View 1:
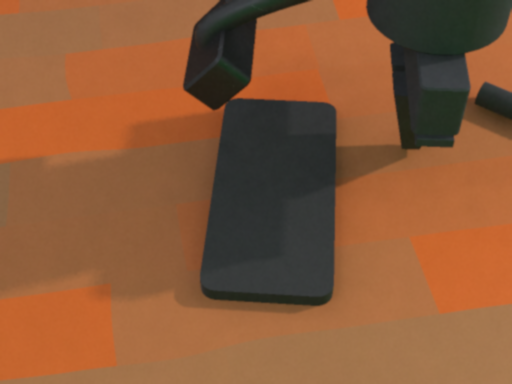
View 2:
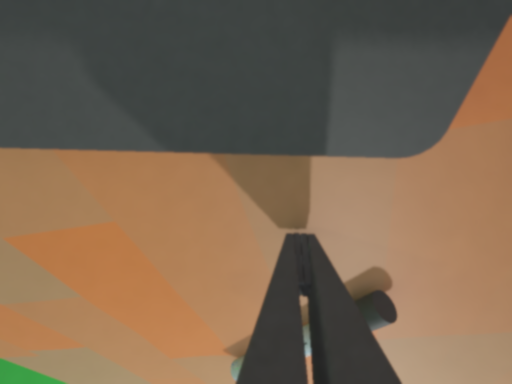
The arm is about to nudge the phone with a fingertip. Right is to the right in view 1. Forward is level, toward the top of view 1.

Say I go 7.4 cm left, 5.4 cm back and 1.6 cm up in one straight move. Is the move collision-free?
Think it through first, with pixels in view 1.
Path of the gripper's tip: (409, 144) to (295, 193)
Height above the table: 0.4 cm to 2.0 cm
Nothing is in the way.
Answer: Yes.
